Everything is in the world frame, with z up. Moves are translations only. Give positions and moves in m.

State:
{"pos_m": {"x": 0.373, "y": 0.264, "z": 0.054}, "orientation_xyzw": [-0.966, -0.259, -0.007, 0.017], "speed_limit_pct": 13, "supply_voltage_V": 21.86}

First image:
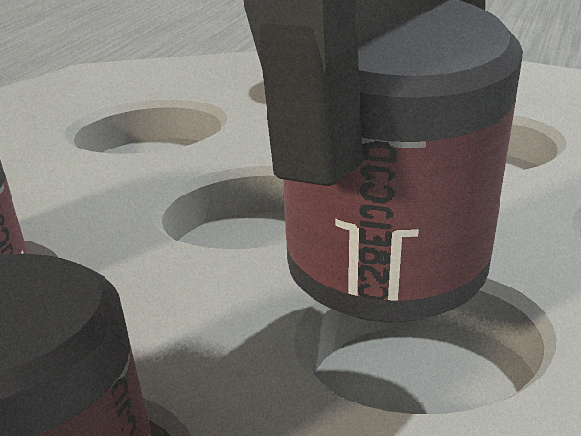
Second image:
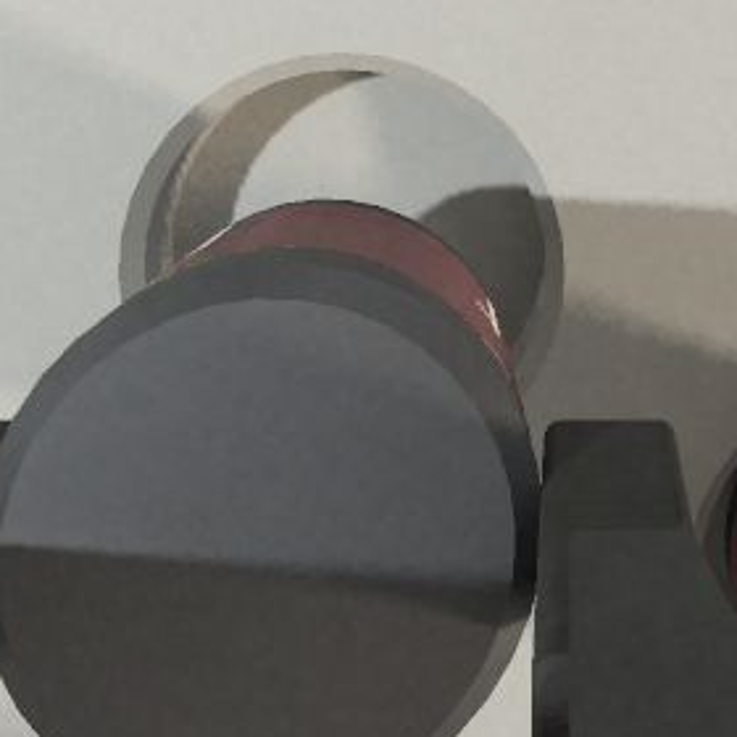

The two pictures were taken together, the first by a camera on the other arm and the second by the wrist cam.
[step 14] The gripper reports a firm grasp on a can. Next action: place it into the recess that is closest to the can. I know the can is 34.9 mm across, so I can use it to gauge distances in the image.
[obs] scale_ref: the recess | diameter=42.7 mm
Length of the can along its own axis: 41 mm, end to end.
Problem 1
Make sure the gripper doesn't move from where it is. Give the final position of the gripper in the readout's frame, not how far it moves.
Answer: {"x": 0.373, "y": 0.264, "z": 0.054}

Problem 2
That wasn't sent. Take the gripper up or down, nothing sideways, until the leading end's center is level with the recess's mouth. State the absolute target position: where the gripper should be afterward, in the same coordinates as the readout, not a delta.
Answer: {"x": 0.373, "y": 0.264, "z": 0.042}
